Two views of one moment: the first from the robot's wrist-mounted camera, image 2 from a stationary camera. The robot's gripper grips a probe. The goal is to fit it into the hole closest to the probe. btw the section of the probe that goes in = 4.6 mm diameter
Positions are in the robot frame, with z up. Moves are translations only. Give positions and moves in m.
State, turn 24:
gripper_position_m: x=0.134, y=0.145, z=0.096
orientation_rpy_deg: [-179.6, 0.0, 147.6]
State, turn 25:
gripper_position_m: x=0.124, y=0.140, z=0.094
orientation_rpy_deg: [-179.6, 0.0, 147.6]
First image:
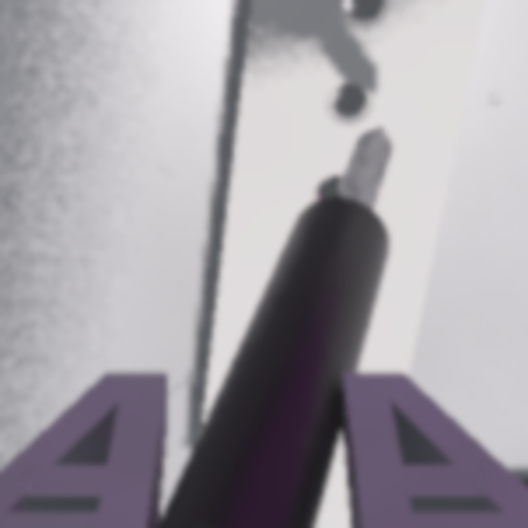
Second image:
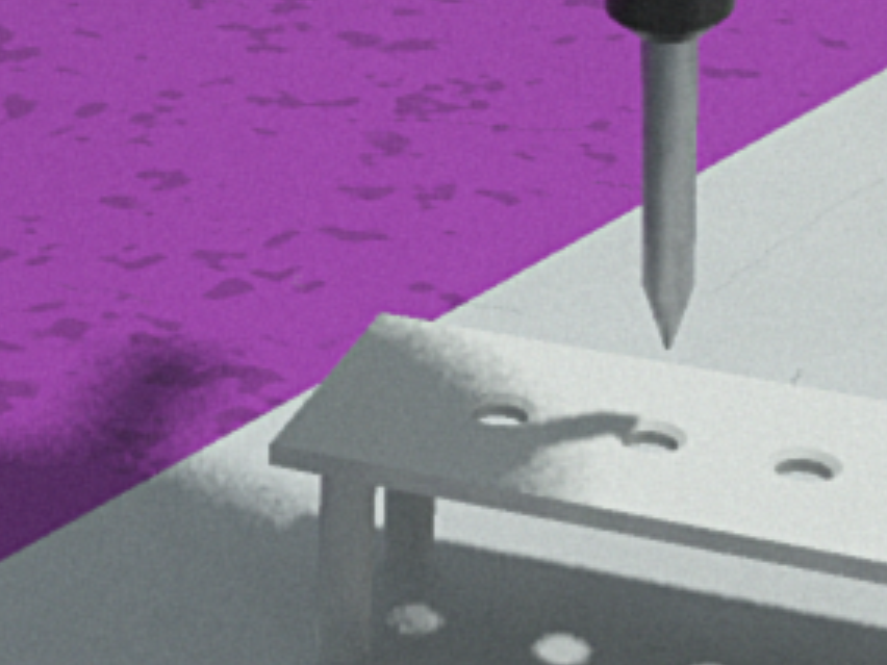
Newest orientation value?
[-179.6, 0.0, 147.6]

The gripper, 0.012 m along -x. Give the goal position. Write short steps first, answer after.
Now at x=0.124, y=0.140, z=0.094
Move by x=-0.012, y=0.000, z=0.000
x: 0.124 - 0.012 = 0.112
y: 0.140 + 0.000 = 0.140
z: 0.094 + 0.000 = 0.094
Final answer: x=0.112, y=0.140, z=0.094

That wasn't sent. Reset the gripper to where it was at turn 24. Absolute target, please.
x=0.134, y=0.145, z=0.096
